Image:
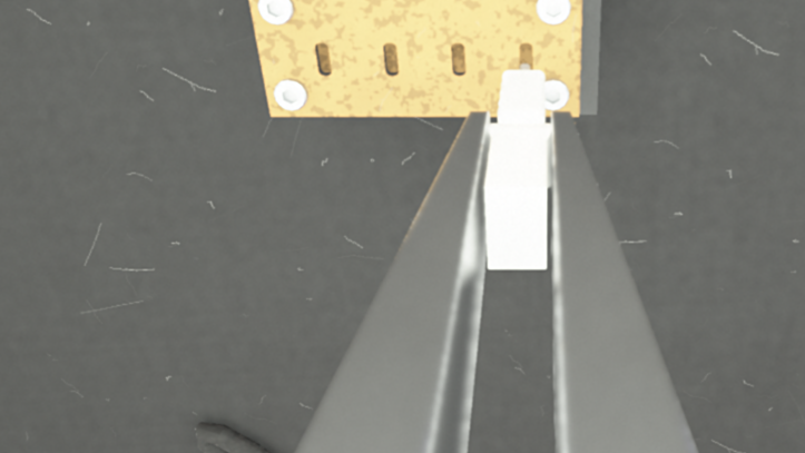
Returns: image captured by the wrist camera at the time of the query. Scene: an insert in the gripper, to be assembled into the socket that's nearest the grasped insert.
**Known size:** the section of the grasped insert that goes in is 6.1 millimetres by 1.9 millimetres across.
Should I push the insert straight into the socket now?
Yes. It's lined up and straight, so push it straight in.
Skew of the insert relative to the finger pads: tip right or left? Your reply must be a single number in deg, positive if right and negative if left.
0
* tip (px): (525, 78)
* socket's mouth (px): (526, 59)
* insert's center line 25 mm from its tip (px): (521, 138)
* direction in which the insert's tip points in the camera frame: [0.00, -0.46, 0.89]
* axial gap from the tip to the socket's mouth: 10.2 mm
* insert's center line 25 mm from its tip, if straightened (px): (521, 138)
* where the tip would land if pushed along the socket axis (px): (526, 59)
